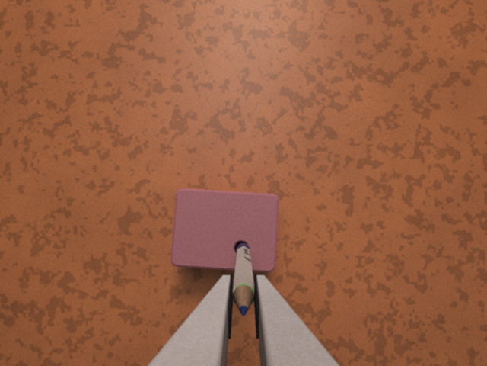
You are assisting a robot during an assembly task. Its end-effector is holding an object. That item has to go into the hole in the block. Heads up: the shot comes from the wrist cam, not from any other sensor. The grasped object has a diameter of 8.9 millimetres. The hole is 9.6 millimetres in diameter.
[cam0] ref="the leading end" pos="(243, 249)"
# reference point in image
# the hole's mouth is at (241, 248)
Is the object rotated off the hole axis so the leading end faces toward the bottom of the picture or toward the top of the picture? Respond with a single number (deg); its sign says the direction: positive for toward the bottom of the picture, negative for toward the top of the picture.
-3
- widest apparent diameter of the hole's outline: 14 px
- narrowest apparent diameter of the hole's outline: 14 px
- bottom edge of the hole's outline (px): (241, 255)
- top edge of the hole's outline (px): (241, 241)
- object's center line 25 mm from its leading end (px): (243, 257)
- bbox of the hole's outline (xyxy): [234, 241, 248, 255]
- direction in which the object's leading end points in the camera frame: [0.00, 0.04, 1.00]
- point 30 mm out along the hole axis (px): (240, 255)

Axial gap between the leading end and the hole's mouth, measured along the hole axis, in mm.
Can't tell exactly when looking along the axis: roughly 0 to 18 mm. A look from the side would help.
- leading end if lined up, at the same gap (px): (241, 249)
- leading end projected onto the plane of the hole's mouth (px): (243, 248)
